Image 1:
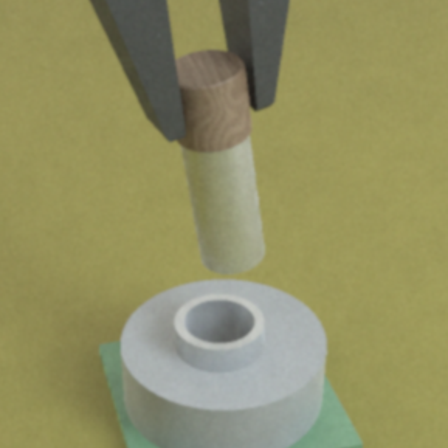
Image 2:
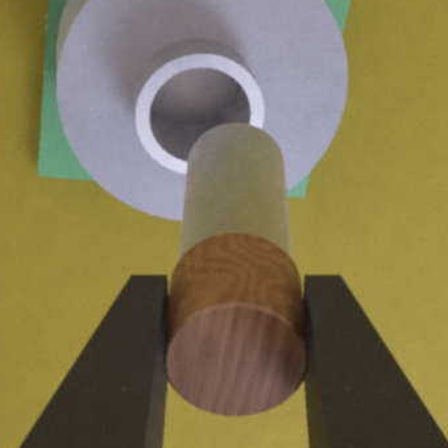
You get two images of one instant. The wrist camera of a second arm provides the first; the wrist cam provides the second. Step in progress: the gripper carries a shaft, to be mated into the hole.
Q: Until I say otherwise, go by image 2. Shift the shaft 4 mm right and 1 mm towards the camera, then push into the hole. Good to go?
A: No. That move goes the wrong way. Tilt the shaft's back end 8° right and 2° away from the camera, pivoting on its tip. Move the shaft 4 mm left and 1 mm towards the camera. Then push it straight in.
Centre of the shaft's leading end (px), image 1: (232, 254)
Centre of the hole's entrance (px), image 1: (219, 321)
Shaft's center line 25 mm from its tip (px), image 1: (222, 185)
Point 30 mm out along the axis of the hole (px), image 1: (219, 241)
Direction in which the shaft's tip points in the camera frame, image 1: [0.11, 0.78, 0.62]
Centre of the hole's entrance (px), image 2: (200, 116)
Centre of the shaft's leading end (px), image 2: (235, 167)
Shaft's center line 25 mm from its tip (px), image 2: (235, 232)
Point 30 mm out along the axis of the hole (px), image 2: (218, 181)
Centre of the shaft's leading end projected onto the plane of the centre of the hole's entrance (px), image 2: (219, 116)
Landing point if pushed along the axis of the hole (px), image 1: (232, 317)
